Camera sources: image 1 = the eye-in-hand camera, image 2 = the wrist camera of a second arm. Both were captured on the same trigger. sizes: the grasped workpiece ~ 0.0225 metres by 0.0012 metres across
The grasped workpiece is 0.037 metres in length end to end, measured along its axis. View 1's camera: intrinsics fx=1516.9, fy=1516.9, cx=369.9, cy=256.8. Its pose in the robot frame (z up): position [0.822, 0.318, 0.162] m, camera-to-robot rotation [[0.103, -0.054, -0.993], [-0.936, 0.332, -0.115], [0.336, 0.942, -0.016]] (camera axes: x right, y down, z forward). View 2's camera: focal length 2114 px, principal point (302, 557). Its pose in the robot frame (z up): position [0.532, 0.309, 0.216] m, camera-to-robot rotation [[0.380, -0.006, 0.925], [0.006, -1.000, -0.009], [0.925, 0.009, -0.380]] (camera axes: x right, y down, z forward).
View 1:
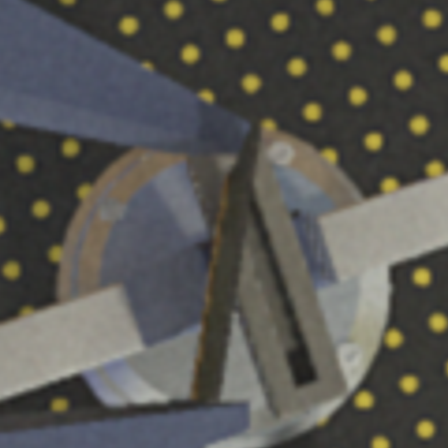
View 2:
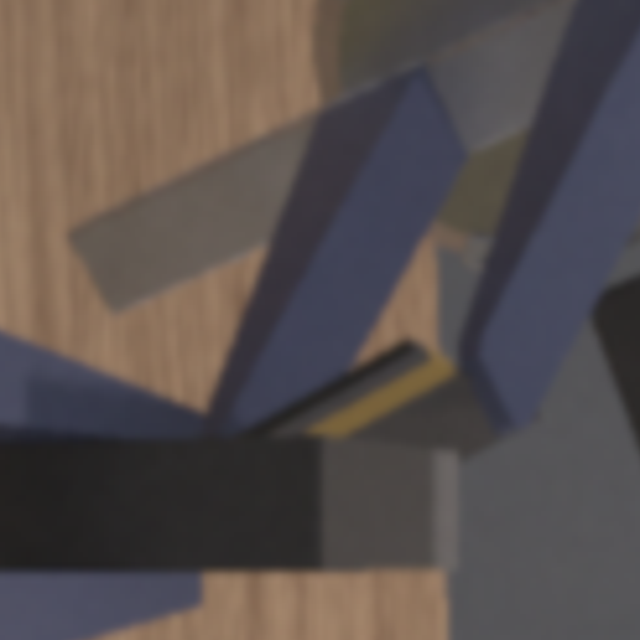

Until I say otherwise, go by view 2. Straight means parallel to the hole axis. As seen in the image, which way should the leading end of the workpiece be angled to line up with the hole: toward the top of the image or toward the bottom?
bottom

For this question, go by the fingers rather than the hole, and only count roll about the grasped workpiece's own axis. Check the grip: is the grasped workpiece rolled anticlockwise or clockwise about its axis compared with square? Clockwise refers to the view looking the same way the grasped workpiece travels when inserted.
Clockwise

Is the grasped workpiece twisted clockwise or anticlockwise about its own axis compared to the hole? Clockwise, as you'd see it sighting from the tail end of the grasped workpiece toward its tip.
Clockwise
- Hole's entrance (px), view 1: (269, 273)
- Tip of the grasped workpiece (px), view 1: (210, 298)
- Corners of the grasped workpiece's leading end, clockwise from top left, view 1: (221, 188), (232, 190), (198, 409), (187, 407)
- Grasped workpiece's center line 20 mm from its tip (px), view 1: (223, 277)
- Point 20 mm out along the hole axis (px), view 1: (280, 267)
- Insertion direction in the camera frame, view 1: [-0.12, 0.04, 0.99]
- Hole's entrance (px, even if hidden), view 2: (262, 513)
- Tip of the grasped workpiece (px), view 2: (274, 421)
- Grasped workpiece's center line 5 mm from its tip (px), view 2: (299, 430)
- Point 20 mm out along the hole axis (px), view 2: (368, 518)
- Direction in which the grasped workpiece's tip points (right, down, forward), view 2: [-0.34, -0.07, -0.94]
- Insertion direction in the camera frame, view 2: [-0.40, 0.00, -0.92]
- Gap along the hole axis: 1.2 mm
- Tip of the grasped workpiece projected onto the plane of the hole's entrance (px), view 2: (267, 420)
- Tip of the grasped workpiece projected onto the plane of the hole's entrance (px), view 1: (210, 298)

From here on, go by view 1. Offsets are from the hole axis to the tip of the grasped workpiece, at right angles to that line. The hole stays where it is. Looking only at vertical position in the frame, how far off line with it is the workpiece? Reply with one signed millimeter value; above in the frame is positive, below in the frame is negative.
-2.5 mm

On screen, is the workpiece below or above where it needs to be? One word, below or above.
below
